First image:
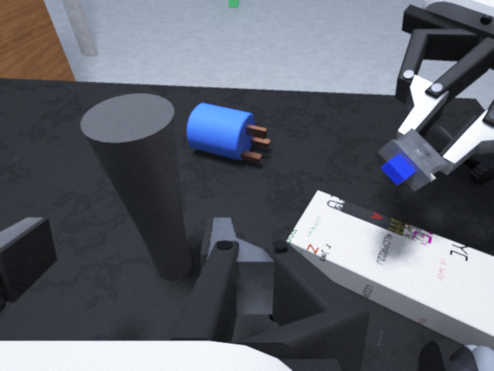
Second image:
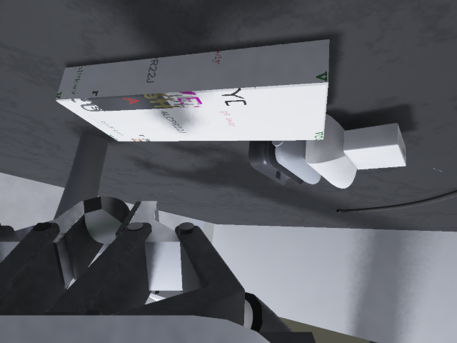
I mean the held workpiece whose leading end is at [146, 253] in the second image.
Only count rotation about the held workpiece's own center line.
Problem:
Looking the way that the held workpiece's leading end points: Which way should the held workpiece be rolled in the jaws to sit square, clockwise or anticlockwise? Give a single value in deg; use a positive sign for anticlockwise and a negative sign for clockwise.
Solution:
-16
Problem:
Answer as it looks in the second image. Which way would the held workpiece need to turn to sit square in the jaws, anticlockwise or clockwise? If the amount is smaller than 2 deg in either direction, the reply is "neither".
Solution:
Clockwise
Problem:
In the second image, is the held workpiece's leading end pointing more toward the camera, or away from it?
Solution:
Away
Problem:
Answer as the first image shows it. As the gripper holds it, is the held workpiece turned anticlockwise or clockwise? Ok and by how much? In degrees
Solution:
16 deg clockwise
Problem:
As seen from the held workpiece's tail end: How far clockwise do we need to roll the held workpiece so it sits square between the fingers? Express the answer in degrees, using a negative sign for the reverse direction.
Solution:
16
